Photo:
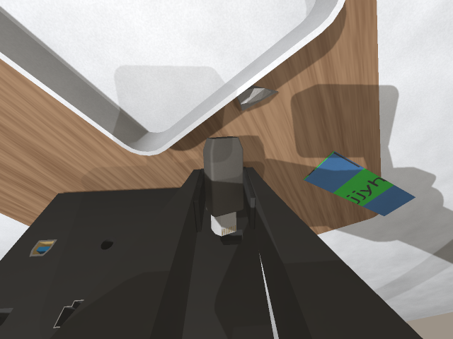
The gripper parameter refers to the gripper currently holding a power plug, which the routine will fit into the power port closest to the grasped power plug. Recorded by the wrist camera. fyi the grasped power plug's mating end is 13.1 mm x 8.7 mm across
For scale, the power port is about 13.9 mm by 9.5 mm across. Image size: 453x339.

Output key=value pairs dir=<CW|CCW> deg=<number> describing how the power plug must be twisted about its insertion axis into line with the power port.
dir=CW deg=25.2
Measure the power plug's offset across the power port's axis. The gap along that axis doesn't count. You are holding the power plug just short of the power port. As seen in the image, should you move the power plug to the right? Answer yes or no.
Yes
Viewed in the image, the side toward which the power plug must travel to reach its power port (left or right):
Right
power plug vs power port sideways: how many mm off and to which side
3 mm, left
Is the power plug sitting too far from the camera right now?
No
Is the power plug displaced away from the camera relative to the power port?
No
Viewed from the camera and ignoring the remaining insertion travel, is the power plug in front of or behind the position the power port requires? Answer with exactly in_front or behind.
in_front
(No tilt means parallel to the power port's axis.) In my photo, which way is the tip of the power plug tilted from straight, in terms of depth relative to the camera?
Toward the camera
